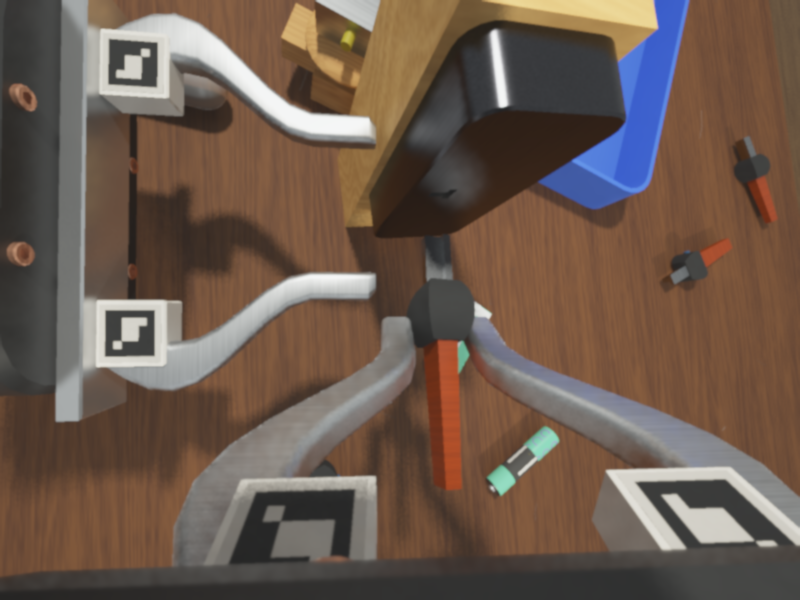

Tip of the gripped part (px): (434, 238)
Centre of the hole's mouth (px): (441, 194)
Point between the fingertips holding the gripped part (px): (434, 325)
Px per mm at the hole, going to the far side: 1.2
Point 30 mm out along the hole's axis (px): (454, 299)
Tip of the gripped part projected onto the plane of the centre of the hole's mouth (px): (428, 197)

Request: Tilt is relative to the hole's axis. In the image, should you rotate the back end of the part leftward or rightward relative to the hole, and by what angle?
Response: Rightward, 3.5°

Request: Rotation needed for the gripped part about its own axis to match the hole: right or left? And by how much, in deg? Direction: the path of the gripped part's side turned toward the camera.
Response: Left, 0.8 degrees

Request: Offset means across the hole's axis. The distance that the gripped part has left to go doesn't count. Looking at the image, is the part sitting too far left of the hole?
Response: Yes

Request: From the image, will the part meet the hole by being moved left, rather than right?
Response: No

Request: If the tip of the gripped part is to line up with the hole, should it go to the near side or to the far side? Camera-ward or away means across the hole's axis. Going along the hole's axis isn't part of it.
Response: Near side

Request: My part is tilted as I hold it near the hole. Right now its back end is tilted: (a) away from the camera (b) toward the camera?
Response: b

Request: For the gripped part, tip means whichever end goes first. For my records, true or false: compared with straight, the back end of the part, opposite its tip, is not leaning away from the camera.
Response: True
